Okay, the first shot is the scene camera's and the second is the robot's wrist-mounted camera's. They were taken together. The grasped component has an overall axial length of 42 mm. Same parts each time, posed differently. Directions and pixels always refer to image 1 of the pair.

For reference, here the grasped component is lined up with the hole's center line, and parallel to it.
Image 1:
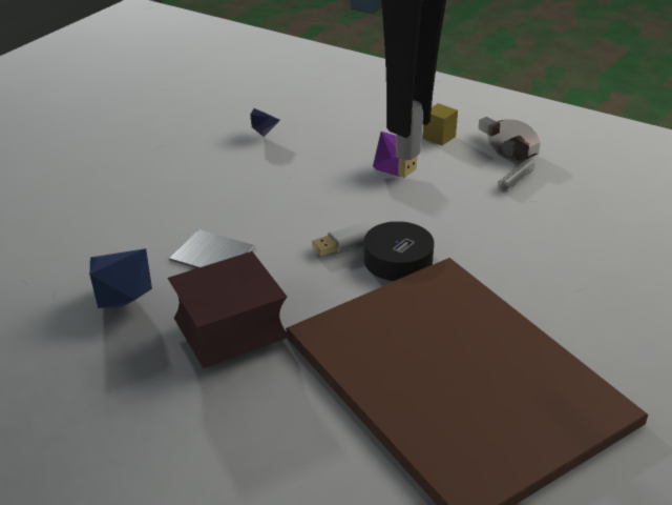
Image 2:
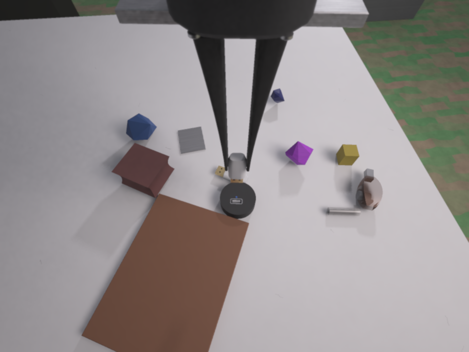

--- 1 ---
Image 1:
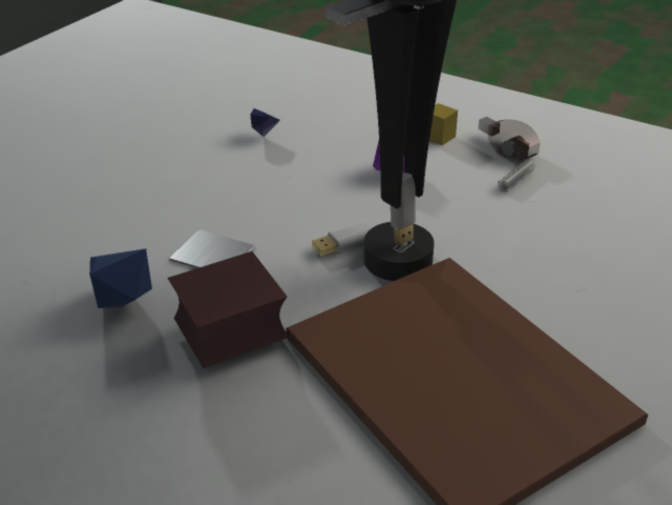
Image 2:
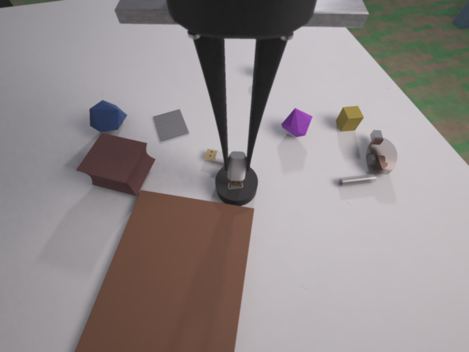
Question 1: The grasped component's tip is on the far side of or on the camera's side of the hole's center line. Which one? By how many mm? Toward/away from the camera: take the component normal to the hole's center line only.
0.1 mm to the camera's side
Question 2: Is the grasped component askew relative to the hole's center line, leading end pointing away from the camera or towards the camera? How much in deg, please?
7.0° towards
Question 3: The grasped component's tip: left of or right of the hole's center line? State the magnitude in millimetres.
0.1 mm right
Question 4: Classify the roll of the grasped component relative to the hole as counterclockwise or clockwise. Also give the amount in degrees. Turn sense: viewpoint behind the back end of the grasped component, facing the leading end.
9.0° clockwise
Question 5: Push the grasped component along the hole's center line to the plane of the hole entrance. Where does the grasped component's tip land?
(403, 245)
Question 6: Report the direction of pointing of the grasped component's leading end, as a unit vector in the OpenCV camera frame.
[0.07, 0.87, 0.50]
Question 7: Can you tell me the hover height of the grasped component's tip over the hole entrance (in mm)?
3.2

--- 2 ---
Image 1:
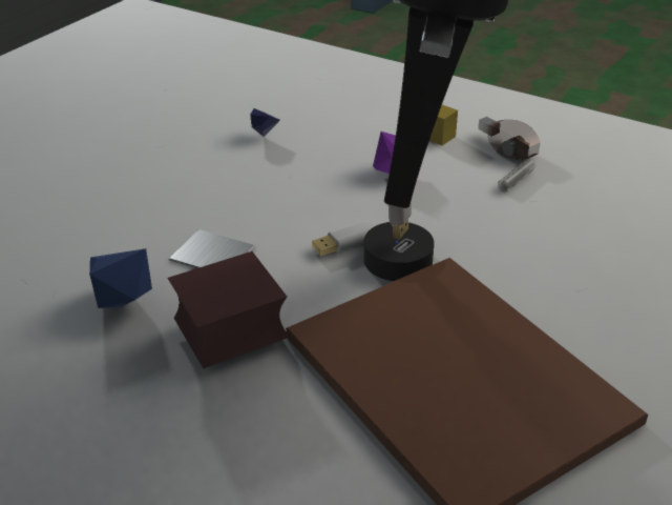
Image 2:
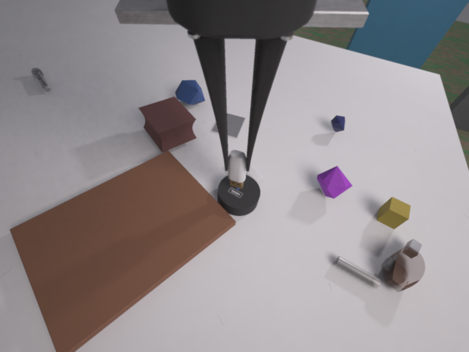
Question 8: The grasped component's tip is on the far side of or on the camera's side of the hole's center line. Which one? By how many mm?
0.5 mm to the far side
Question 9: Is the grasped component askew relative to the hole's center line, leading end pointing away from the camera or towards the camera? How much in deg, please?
4.8° away
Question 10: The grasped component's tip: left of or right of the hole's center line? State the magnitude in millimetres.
2.2 mm left
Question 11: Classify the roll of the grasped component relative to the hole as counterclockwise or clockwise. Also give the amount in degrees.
8.4° counterclockwise
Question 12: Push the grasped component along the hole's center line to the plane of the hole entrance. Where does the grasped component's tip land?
(400, 244)
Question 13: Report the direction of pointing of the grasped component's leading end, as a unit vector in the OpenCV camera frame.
[0.07, 0.75, 0.66]
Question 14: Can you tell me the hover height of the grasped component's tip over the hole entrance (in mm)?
8.6
